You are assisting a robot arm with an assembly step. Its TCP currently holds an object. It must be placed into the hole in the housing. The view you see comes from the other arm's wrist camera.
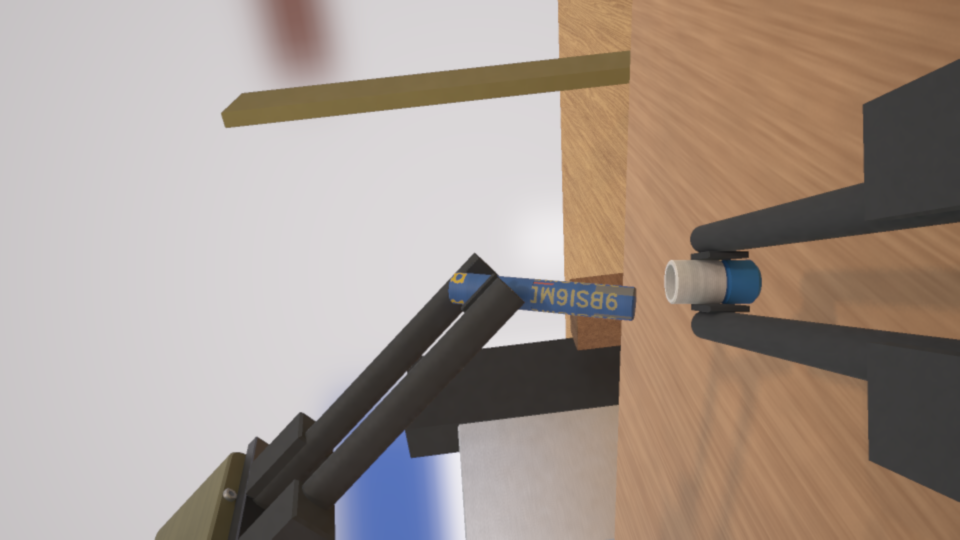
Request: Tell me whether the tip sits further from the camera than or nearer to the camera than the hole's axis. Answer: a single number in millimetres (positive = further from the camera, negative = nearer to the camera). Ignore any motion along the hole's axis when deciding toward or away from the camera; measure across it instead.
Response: 1.8

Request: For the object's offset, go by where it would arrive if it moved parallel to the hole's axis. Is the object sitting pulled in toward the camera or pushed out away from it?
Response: Pushed out away from the camera, 1.8 mm.

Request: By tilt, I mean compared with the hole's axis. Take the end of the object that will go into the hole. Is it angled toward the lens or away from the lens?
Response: Toward the lens

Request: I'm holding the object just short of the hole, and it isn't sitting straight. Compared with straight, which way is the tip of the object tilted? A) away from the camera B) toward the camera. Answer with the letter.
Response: B

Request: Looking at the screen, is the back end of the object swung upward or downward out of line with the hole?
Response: upward
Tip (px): [634, 304]
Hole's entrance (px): [670, 282]
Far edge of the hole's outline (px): [665, 282]
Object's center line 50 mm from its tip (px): [481, 290]
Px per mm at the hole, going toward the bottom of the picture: 3.3
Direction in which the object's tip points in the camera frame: [0.94, 0.07, -0.32]
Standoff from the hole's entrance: 10.4 mm
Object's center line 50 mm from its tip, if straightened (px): [472, 304]
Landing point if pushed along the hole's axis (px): [668, 303]
